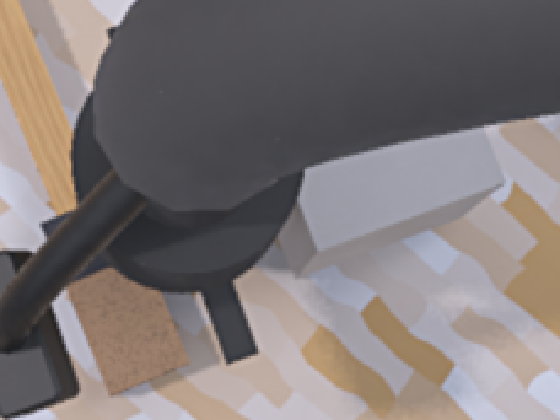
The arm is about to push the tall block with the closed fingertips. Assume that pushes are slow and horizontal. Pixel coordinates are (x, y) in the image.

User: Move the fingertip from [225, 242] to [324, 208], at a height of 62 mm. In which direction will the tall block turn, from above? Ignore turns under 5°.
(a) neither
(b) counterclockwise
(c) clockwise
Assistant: a
